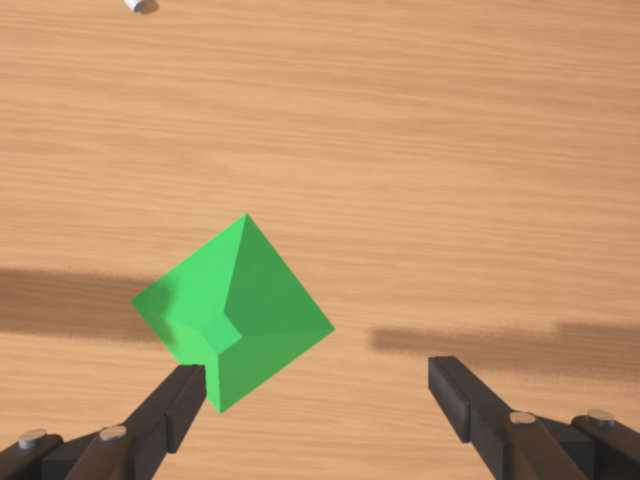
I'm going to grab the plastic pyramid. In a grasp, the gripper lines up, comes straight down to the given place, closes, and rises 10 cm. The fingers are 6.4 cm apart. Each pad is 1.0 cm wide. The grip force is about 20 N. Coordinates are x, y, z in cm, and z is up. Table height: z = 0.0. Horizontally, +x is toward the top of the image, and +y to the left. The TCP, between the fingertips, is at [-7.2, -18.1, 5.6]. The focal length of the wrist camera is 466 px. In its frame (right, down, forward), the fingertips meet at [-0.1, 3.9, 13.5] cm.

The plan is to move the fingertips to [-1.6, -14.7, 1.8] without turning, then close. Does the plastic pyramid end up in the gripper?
No.
